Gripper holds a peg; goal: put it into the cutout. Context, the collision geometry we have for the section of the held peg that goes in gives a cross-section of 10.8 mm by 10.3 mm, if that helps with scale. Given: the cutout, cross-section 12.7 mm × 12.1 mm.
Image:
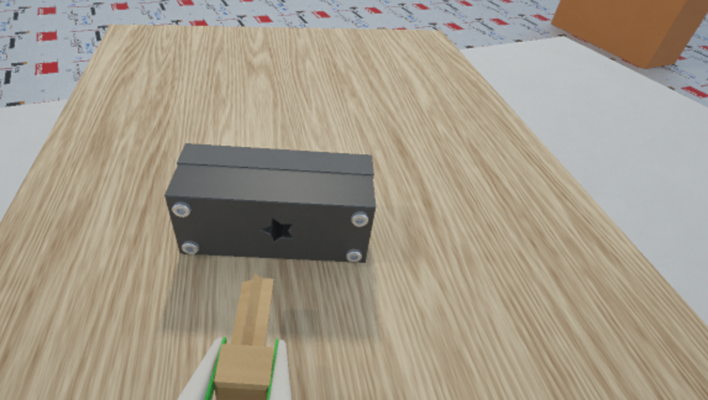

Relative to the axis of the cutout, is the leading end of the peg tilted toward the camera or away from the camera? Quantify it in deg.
0.0°
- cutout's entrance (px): [278, 231]
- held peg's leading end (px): [259, 282]
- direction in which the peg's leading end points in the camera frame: [0.00, -0.70, 0.72]
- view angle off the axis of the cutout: 45.6°
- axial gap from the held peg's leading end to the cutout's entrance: 26.7 mm
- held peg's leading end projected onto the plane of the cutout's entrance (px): [268, 227]
